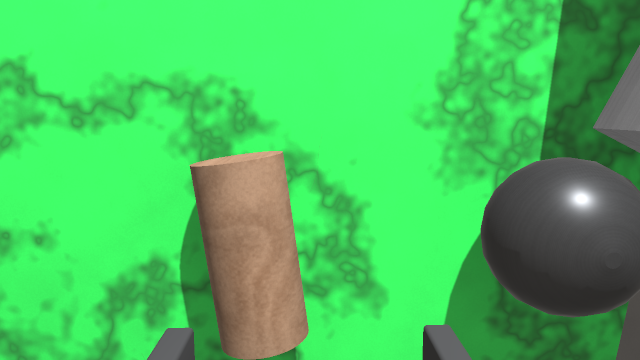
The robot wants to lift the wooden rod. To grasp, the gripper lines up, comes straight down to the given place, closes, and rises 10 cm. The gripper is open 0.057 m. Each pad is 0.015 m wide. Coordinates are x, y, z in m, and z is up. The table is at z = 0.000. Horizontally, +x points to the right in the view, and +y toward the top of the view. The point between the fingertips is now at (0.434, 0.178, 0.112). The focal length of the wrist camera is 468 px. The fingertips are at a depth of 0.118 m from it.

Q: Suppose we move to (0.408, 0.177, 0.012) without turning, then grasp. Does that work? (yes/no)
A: yes

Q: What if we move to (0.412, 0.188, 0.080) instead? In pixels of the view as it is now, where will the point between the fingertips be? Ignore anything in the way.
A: (240, 270)

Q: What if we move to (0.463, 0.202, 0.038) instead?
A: (381, 202)

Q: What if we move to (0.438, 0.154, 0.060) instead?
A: (321, 341)

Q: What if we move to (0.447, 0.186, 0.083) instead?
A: (352, 278)
